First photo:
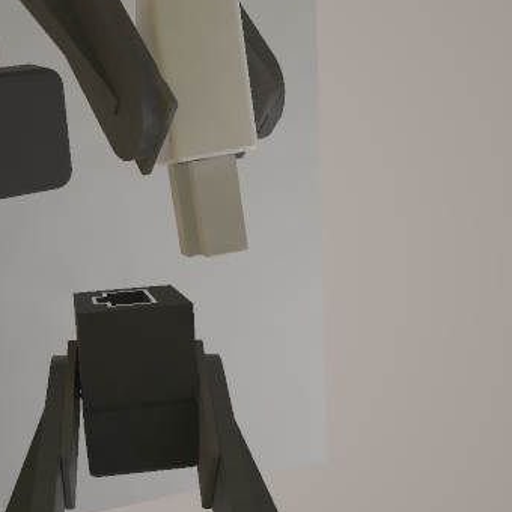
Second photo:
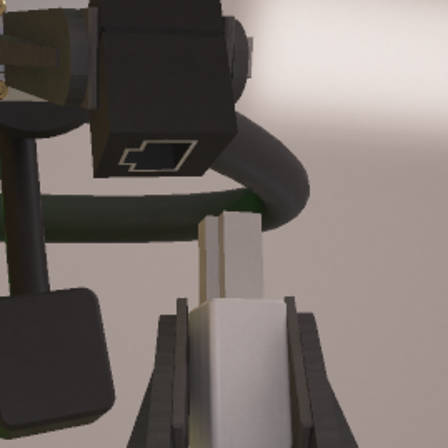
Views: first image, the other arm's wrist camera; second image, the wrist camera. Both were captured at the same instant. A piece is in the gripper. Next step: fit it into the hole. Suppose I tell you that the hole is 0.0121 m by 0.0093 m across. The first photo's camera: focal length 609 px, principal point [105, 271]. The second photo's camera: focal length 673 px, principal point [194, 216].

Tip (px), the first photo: [217, 250]
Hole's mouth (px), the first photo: [128, 297]
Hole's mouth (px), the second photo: [161, 156]
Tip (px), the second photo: [232, 220]
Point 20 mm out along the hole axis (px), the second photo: [173, 280]
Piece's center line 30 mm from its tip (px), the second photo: [236, 397]
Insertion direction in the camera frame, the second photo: [-0.11, -0.96, 0.25]
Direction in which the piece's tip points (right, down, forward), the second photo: [-0.01, -0.96, 0.28]
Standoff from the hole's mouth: 8 mm
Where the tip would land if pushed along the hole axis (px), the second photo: [226, 175]
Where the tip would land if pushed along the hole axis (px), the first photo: [219, 300]
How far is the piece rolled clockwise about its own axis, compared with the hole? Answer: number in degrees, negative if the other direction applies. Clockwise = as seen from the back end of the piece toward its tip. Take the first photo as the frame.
-1
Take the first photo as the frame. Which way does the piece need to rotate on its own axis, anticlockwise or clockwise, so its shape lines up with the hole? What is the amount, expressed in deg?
Clockwise, 1 deg
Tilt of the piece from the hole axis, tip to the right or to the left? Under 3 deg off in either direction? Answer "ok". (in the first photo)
Right
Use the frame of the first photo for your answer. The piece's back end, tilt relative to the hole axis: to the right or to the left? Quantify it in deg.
Left, 6 deg
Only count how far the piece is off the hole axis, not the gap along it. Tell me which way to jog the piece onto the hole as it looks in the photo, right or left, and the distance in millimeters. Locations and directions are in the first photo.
Left, 16 millimeters
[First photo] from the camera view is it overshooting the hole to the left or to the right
to the right
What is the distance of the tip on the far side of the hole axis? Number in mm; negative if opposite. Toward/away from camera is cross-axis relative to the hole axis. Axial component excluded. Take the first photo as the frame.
-7
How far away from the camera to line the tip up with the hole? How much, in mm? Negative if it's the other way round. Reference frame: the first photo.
7
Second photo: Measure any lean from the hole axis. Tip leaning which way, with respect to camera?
Away from the camera.
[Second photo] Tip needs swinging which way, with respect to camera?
Toward the camera.
